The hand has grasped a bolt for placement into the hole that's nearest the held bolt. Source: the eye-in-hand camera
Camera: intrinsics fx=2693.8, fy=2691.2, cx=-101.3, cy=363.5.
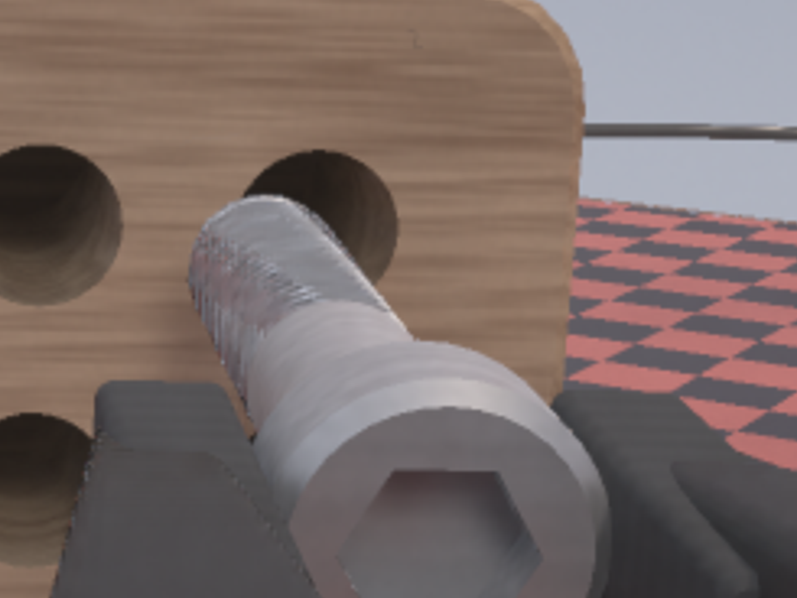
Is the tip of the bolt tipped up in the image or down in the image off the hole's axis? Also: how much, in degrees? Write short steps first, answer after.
Tip at (262, 268)
50 mm back along its center line: (401, 494)
If it were straight, that would be at (406, 478)
The difference has a component of 16.0 px down in the image
At about 20.65 px/mm, that's 16.0 / 20.65 = 0.8 mm
Its tail end leans asin(0.8 / 50) = 1° that way, so its tip points up in the image
Answer: 1° up
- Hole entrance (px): (315, 231)
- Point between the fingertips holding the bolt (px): (382, 481)
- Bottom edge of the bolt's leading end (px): (260, 340)
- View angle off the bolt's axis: 14°
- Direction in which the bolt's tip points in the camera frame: [0.00, -0.25, 0.97]
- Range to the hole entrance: 18.7 cm
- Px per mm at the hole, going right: 14.6

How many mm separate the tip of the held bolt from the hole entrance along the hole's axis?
Unclear when looking along the axis: roughly 6 to 26 mm. A side view would settle it.
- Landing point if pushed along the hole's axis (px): (240, 236)
